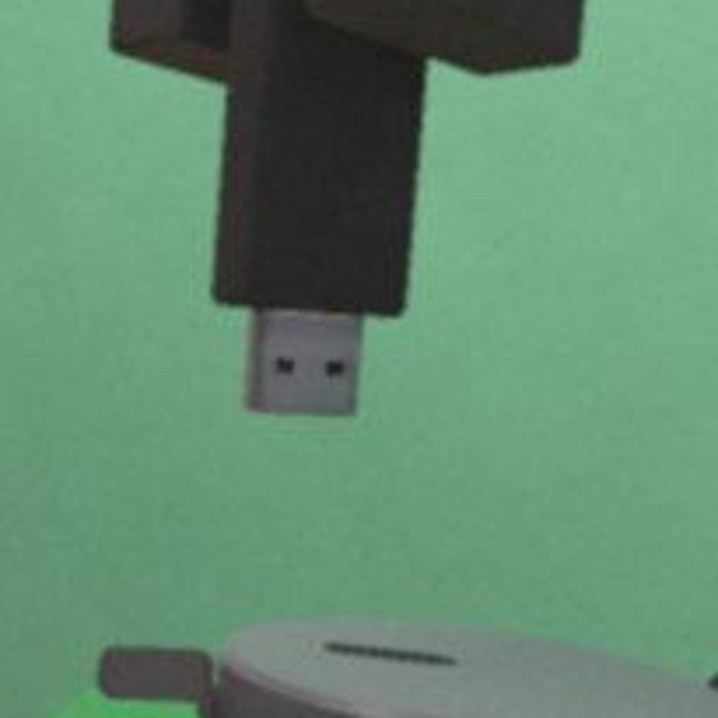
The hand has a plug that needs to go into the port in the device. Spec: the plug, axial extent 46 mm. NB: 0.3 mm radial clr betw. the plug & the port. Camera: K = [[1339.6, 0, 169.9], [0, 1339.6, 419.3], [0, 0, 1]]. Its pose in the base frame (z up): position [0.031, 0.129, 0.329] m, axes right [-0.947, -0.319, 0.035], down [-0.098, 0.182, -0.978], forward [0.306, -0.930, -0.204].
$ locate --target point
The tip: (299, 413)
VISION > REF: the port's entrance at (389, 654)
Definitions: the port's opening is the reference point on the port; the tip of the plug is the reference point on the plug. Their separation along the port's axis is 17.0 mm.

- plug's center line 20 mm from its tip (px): (323, 119)
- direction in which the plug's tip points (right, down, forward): [-0.07, 0.99, 0.11]
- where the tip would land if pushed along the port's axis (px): (277, 658)
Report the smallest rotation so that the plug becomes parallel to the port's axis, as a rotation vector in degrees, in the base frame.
[4, 0, 0]
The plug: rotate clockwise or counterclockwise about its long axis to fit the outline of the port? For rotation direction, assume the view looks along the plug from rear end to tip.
clockwise
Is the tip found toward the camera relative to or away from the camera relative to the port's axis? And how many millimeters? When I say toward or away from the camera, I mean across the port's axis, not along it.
toward, 6.0 mm
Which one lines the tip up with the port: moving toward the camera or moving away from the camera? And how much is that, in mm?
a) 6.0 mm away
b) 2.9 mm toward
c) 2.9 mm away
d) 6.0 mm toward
a
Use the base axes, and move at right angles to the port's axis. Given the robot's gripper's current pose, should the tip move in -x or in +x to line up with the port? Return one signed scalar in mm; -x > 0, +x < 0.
6.6
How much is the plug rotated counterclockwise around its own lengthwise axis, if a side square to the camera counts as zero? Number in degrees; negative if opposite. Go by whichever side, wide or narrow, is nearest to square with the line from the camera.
20
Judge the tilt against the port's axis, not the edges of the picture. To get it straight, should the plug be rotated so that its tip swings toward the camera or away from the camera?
Toward the camera
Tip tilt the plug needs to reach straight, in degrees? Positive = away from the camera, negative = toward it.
-4°
